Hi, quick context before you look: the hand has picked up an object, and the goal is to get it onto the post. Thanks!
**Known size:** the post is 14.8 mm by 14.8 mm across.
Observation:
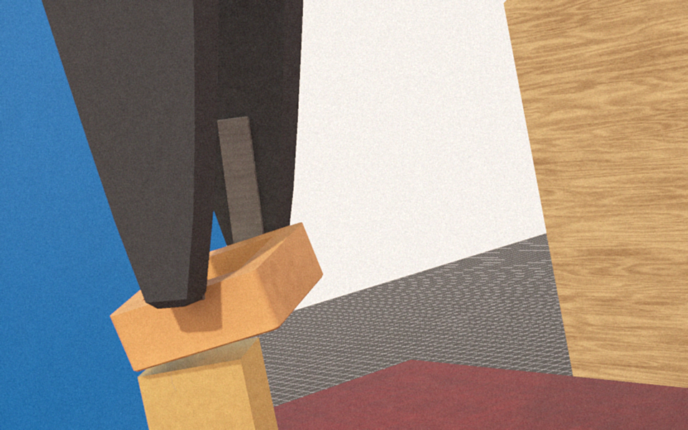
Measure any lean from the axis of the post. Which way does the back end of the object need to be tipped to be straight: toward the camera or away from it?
The back end needs to be tipped away from the camera.
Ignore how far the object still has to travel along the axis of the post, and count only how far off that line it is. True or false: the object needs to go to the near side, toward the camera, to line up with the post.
False
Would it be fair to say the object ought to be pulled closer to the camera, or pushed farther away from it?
pushed
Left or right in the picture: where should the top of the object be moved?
Right
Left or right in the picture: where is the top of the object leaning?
Left
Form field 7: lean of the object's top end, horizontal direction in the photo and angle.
Left, 11°
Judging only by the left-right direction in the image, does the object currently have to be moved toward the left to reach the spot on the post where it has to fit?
Yes
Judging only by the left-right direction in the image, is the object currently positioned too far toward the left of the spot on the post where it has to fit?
No
